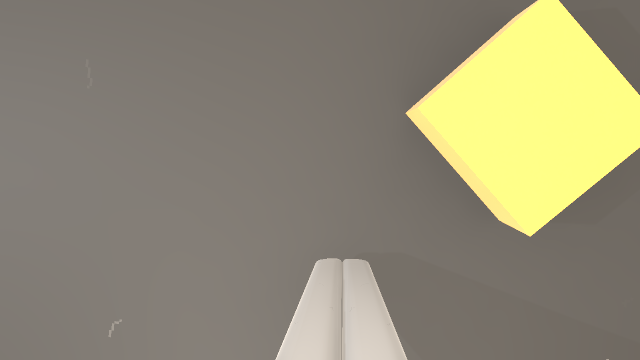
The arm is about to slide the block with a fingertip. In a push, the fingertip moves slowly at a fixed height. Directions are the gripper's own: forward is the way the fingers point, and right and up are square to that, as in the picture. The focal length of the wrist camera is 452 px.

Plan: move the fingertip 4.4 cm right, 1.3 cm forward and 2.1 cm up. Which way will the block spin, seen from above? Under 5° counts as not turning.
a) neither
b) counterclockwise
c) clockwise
b
